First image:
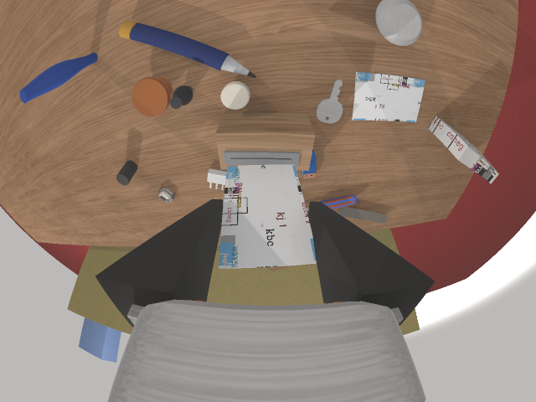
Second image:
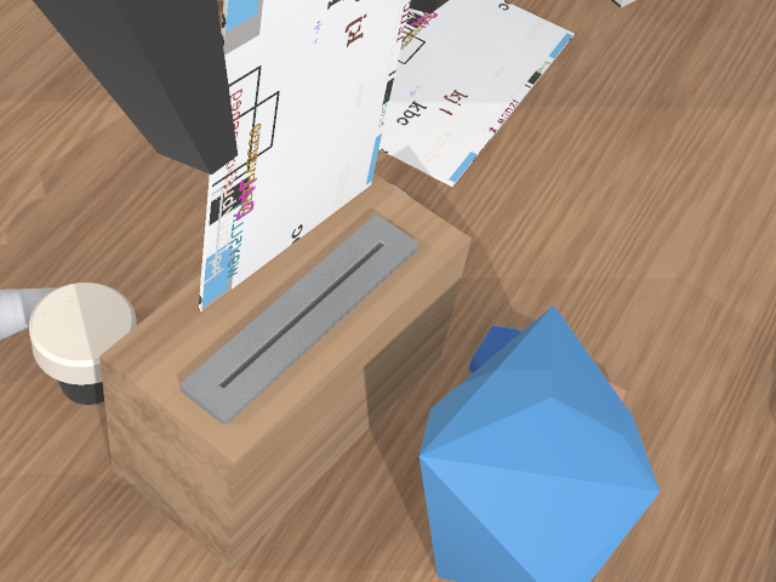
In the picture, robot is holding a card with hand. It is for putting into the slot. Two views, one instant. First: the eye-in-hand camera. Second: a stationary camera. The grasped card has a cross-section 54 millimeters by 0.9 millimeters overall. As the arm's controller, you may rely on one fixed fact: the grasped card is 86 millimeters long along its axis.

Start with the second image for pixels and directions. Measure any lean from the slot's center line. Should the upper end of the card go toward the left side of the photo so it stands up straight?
Yes
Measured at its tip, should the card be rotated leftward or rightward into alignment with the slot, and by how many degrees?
Rightward, 3°
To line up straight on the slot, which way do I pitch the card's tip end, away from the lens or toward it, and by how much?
Away from the lens, 3°
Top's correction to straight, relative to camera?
3° toward the camera.
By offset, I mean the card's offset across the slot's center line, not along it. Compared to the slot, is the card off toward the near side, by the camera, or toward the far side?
Toward the far side, 4 mm.
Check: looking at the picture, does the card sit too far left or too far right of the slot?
Too far left
